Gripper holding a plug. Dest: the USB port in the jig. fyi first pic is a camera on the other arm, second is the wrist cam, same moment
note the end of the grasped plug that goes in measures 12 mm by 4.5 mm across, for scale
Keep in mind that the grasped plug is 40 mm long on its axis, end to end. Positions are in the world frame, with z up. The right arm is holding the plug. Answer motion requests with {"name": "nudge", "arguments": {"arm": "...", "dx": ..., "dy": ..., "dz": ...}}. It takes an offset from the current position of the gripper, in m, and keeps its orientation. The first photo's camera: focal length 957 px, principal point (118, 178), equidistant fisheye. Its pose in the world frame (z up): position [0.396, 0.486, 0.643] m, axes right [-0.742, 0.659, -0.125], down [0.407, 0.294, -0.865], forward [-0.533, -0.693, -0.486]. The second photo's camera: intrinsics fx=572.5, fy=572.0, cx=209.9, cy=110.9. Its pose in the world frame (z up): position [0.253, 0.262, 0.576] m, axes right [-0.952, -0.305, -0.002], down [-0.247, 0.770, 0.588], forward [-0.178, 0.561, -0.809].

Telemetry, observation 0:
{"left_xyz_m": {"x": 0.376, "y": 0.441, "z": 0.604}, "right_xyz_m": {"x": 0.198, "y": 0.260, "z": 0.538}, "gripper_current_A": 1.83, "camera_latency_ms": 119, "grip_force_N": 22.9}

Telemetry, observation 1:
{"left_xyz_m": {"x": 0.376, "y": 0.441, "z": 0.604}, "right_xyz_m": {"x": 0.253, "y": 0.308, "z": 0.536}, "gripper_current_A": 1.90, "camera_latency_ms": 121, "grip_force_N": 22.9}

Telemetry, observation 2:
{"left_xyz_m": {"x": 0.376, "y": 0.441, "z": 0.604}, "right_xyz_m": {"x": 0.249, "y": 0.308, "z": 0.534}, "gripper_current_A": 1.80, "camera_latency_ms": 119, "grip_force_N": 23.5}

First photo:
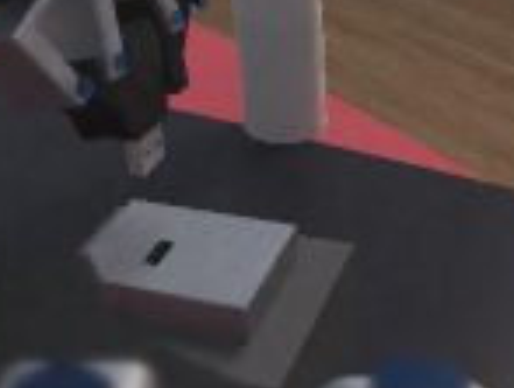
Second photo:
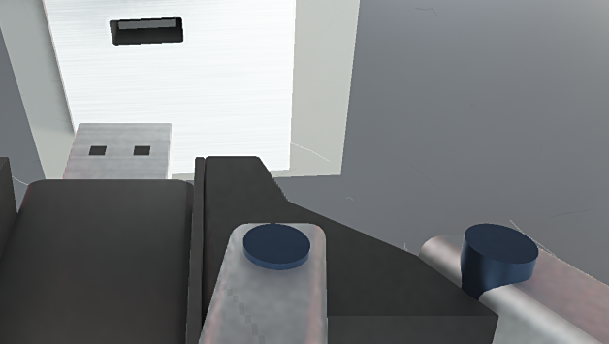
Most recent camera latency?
119 ms

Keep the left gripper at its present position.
{"name": "nudge", "arguments": {"arm": "left", "dx": 0.000, "dy": 0.000, "dz": 0.000}}

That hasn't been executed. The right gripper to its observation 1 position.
{"name": "nudge", "arguments": {"arm": "right", "dx": 0.004, "dy": 0.000, "dz": 0.002}}
